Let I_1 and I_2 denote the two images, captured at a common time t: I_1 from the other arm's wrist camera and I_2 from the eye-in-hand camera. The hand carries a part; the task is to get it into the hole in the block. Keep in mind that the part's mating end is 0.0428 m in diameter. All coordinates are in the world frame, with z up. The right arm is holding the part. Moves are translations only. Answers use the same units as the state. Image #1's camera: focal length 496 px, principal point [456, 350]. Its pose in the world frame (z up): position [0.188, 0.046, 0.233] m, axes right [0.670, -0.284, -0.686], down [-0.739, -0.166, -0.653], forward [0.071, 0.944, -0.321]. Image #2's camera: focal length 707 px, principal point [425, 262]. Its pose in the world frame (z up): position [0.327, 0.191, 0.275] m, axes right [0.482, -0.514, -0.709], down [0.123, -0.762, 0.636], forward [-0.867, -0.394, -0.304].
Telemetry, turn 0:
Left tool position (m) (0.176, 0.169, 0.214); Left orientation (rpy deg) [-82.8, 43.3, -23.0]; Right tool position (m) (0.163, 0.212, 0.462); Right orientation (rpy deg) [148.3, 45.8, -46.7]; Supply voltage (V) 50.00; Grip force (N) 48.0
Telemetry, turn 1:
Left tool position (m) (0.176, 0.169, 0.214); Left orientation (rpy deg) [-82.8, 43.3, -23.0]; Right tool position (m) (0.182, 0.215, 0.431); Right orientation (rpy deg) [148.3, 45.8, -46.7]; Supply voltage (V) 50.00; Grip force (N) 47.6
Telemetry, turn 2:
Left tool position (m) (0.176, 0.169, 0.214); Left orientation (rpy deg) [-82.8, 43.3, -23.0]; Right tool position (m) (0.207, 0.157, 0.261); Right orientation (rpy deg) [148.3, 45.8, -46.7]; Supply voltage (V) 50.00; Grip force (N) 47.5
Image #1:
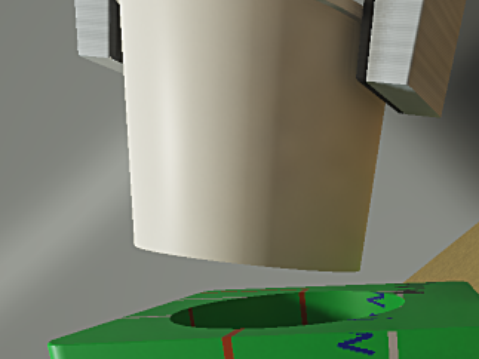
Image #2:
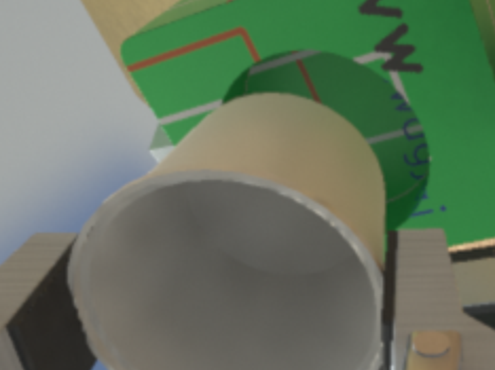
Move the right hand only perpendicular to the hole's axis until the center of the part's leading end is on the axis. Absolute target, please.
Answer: (0.212, 0.157, 0.257)
